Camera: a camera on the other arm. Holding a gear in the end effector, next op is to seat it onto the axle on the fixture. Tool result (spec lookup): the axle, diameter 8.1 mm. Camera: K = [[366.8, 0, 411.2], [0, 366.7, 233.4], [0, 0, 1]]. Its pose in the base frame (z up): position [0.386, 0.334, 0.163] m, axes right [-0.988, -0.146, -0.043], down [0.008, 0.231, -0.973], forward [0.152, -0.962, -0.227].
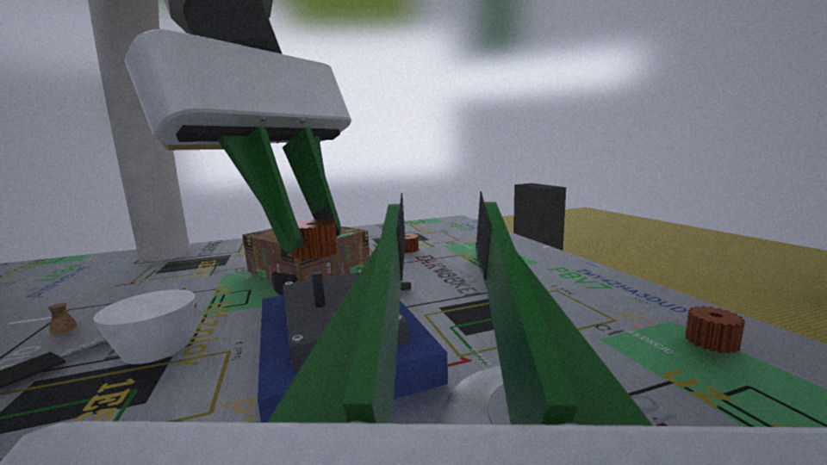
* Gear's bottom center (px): [314, 253]

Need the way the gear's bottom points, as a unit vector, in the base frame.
[0.00, 0.01, -1.00]
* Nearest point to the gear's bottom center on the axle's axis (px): [314, 253]

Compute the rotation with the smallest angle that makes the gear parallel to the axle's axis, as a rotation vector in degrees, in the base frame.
[0, 0, 0]
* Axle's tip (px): [316, 272]
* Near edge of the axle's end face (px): [317, 274]
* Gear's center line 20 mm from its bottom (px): [312, 228]
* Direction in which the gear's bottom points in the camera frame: [0.04, 0.97, 0.22]

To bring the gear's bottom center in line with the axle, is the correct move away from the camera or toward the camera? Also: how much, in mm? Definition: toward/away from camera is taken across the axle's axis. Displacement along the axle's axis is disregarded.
Hard to tell from this view: probably between 2 mm toward and 9 mm away. A closer look or another angle would help.

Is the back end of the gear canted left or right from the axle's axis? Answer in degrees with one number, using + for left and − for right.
0
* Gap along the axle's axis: 16 mm
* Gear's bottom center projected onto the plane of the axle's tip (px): [316, 272]
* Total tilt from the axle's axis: 0 degrees
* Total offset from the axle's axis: 0 mm
